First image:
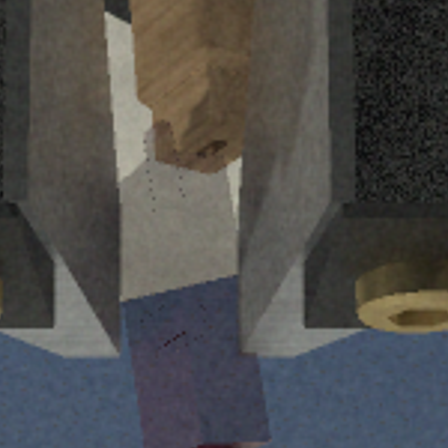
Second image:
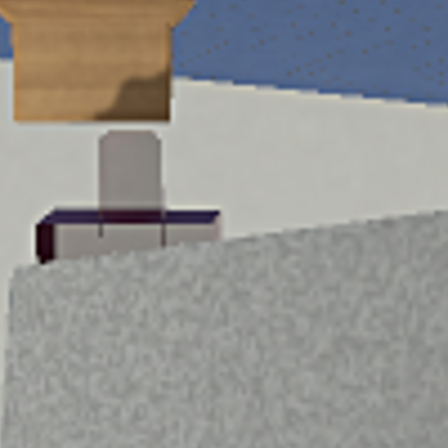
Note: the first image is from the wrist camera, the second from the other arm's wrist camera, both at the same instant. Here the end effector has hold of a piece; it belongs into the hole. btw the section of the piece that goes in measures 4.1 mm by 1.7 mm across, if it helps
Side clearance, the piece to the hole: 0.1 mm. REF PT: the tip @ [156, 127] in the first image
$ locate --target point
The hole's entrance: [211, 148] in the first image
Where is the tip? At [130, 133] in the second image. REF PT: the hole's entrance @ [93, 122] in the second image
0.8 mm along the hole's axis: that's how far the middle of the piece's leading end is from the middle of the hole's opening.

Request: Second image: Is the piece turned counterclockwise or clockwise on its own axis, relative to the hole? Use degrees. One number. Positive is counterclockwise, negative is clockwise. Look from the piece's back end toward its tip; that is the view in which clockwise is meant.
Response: 7

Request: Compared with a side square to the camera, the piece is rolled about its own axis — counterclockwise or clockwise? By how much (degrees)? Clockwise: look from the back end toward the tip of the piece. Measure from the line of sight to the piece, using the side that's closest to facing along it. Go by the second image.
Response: Hard to tell from this view: somewhere between 6° clockwise and 27° counterclockwise. A closer look or another angle would help.

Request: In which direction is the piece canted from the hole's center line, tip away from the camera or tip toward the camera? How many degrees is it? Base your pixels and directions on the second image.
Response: Toward, 5°

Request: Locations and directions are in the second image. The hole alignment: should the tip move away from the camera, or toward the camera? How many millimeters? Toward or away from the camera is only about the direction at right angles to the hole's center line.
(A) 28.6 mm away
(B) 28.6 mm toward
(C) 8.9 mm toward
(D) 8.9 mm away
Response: D

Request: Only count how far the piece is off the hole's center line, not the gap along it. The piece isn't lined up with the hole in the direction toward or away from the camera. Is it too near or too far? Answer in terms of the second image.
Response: Too near

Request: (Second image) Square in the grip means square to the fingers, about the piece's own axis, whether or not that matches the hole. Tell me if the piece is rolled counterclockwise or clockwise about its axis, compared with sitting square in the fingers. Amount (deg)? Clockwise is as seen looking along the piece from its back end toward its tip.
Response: Clockwise, 29°
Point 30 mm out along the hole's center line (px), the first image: [233, 422]
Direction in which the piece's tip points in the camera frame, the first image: [-0.15, -0.98, 0.14]
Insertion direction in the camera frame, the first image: [-0.07, -0.98, 0.19]
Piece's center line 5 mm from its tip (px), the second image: [130, 215]
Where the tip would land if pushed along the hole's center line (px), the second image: [130, 120]
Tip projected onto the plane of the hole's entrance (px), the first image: [156, 120]
